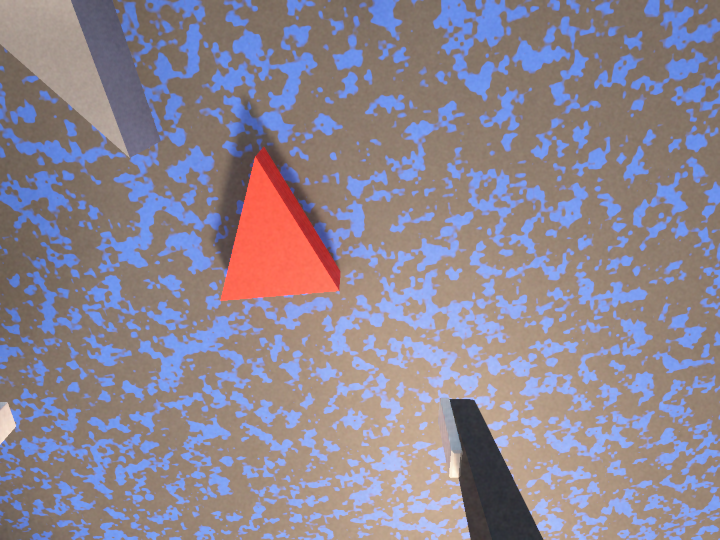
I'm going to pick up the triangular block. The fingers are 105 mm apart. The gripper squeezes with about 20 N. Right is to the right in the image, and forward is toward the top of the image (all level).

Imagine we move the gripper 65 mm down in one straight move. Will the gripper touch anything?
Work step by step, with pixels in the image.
Path of the gripper's tip: (225, 411) to (267, 292)
Height above the table: 88 mm to 23 mm
Nothing is in the way.
Answer: No.

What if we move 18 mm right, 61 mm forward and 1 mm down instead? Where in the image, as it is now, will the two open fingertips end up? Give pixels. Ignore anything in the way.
(22, 166) and (545, 161)

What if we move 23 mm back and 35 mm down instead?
(98, 397) and (419, 394)

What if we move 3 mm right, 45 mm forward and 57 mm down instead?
(94, 177) and (432, 174)

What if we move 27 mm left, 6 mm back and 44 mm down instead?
(18, 338) and (337, 335)
